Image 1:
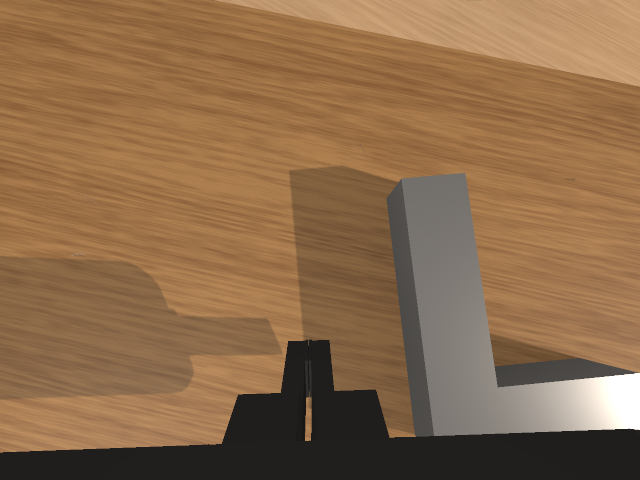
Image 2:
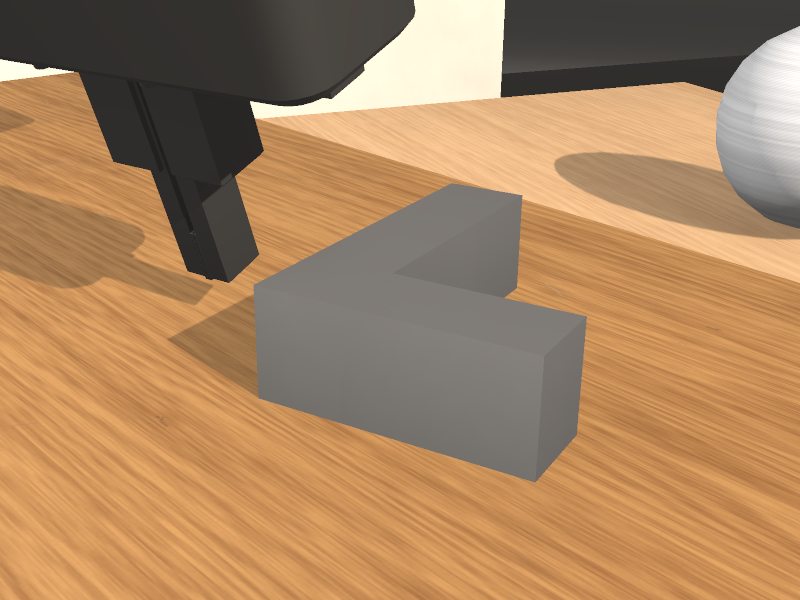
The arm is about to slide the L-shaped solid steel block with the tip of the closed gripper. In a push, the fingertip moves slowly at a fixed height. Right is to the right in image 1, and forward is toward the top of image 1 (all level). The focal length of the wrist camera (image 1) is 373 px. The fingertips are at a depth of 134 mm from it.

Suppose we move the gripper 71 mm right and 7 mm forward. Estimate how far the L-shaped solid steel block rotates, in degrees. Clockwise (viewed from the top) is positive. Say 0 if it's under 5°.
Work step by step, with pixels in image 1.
The push goes from (309, 356) to (505, 336).
In image 1, it goes mostly right.
The center of mass is at (474, 341).
The push's line passes through the center of mass.
Pushing right, through the center of mass, slides it with almost no turn.
Answer: 0

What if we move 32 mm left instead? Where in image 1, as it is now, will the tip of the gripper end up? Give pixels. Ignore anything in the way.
(221, 356)
